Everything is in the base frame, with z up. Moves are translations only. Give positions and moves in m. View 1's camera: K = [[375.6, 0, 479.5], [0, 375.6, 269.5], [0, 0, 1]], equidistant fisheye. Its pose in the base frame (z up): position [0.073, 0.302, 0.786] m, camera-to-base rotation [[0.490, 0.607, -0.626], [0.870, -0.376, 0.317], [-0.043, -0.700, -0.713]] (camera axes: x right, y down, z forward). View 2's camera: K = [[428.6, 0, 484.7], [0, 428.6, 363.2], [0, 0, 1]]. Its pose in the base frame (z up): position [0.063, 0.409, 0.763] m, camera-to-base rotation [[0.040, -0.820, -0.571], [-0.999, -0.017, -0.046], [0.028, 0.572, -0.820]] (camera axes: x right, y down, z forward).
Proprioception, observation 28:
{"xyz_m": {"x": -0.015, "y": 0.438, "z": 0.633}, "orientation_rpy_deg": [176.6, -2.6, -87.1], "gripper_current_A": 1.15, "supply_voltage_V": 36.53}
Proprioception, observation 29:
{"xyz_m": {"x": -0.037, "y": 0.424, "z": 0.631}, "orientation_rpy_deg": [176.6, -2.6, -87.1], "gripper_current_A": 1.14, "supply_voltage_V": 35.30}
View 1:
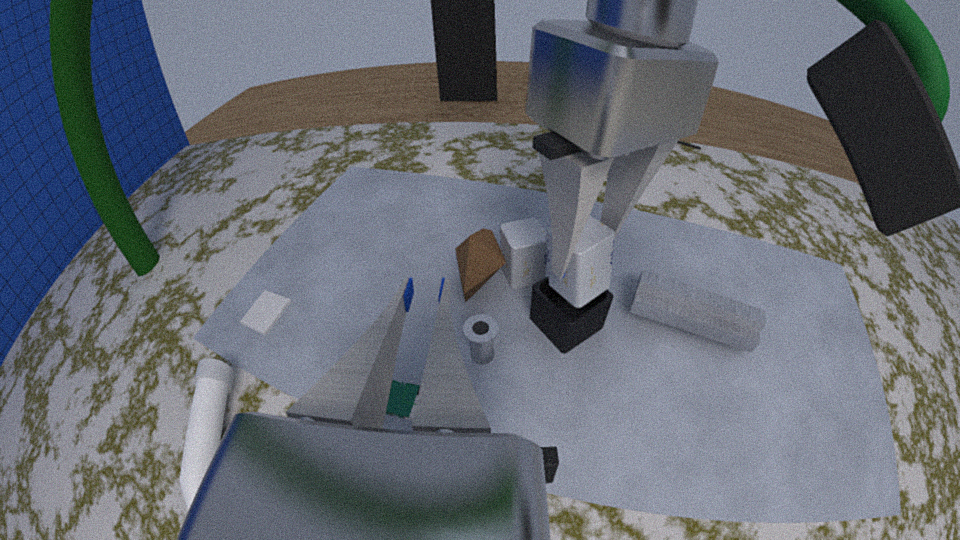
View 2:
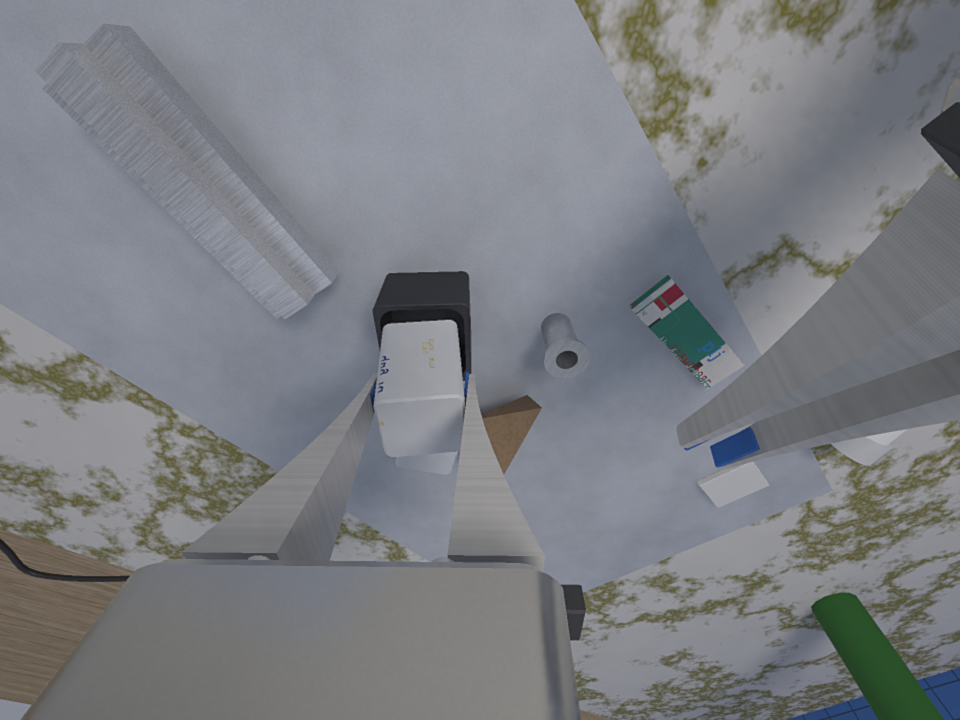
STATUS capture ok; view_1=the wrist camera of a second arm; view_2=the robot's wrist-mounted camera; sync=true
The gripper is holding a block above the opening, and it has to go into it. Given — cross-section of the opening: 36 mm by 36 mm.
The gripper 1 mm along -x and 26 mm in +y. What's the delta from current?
{"x": -0.001, "y": 0.026, "z": 0.000}

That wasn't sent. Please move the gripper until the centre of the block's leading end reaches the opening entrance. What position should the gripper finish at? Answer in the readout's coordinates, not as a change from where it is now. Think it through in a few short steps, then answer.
Now at {"x": -0.037, "y": 0.424, "z": 0.631}
Move by {"x": -0.004, "y": 0.000, "z": -0.010}
x: -0.037 - 0.004 = -0.041
y: 0.424 + 0.000 = 0.424
z: 0.631 - 0.010 = 0.621
So: {"x": -0.041, "y": 0.424, "z": 0.621}

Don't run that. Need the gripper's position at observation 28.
{"x": -0.015, "y": 0.438, "z": 0.633}

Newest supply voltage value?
35.30 V
